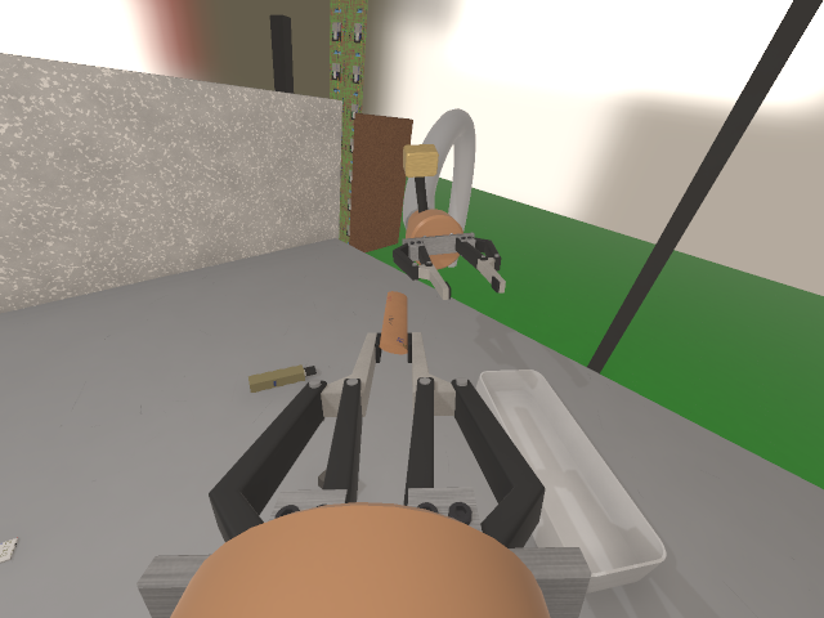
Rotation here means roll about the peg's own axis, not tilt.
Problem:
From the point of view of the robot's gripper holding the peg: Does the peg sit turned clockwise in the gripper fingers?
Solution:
Yes
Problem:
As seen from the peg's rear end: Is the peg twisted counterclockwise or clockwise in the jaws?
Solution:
Clockwise
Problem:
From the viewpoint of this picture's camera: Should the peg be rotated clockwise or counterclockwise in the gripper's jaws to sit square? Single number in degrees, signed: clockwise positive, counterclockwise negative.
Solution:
-16
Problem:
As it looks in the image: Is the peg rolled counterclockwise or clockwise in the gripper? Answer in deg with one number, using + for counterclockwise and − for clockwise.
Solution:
-16
